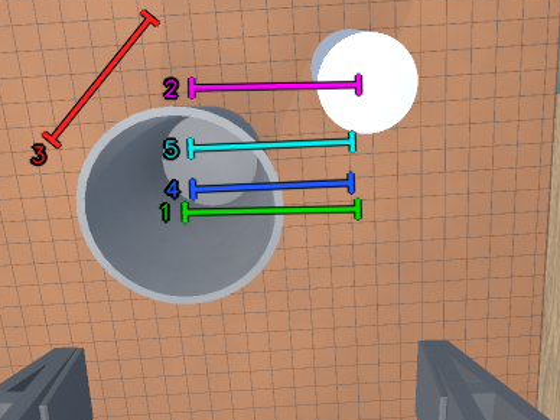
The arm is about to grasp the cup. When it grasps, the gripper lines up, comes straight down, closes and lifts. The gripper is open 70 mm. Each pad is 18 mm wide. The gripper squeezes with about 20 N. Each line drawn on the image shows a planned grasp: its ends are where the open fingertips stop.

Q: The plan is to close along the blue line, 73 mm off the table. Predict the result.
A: It's held firmly, and lifts cleanly.
